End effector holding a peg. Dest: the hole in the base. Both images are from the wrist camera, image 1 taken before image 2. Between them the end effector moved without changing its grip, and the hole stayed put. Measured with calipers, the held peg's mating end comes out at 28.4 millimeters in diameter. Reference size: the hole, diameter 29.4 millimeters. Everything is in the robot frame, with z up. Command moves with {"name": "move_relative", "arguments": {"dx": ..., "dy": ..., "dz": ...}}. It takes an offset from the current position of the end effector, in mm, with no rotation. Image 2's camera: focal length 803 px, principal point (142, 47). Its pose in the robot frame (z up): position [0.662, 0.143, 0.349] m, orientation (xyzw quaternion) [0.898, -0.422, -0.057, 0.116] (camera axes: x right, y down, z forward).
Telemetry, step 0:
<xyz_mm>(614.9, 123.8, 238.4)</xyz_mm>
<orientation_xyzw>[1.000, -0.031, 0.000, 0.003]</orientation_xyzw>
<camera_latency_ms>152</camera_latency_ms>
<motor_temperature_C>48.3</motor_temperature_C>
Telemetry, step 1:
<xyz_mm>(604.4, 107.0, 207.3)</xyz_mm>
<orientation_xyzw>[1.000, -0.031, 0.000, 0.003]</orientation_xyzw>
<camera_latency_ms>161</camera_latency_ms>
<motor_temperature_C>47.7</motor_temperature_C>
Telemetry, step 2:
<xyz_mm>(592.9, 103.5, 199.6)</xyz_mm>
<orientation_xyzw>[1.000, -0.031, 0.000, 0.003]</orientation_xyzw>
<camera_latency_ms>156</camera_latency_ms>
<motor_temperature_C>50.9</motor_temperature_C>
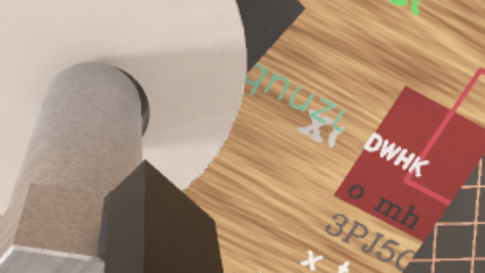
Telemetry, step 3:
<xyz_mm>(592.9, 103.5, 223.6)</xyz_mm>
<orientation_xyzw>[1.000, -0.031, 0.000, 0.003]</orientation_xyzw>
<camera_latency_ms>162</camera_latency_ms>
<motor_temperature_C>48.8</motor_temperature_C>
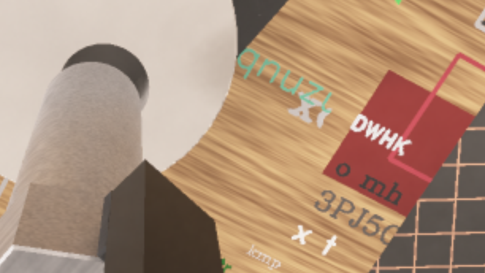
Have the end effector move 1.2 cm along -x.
{"name": "move_relative", "arguments": {"dx": -12.0, "dy": 0.0, "dz": 0.0}}
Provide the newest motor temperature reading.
48.8 C
